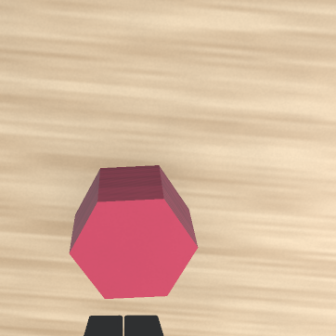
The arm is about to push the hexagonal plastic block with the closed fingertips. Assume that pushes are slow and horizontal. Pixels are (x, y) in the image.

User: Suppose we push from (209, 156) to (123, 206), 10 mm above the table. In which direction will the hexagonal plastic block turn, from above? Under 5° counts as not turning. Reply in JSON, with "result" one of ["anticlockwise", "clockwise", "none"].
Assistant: {"result": "anticlockwise"}
